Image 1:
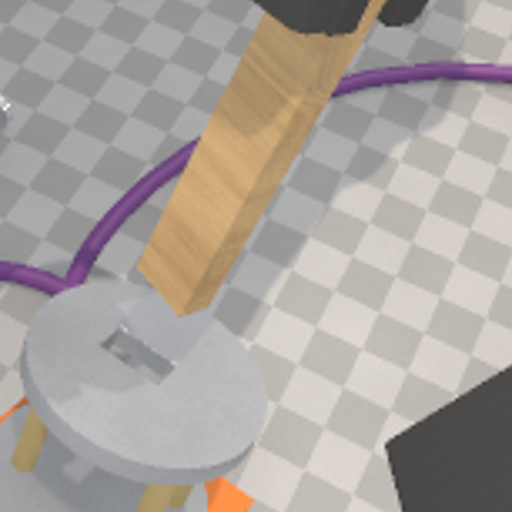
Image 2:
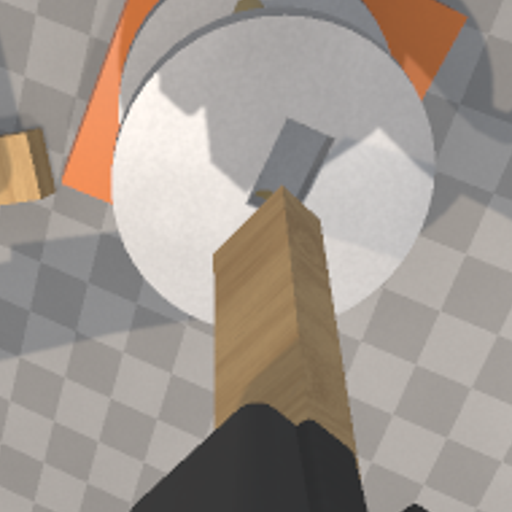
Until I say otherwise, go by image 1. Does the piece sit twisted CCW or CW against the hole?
It sits twisted 18° CW.
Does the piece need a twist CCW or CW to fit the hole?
It needs an 18° twist CCW.
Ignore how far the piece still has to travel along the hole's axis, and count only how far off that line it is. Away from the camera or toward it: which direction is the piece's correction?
Away from the camera.
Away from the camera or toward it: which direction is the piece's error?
Toward the camera.
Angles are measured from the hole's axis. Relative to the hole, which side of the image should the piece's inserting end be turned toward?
Right
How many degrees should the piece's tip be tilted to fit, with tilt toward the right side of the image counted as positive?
4°
